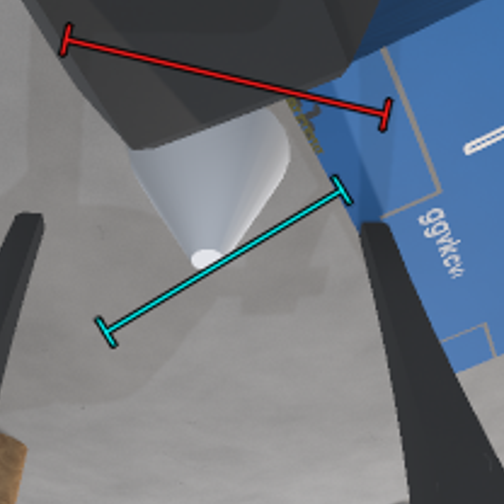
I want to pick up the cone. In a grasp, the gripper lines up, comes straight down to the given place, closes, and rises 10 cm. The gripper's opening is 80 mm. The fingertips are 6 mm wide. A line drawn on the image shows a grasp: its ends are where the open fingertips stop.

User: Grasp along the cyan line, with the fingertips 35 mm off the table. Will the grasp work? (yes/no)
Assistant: no
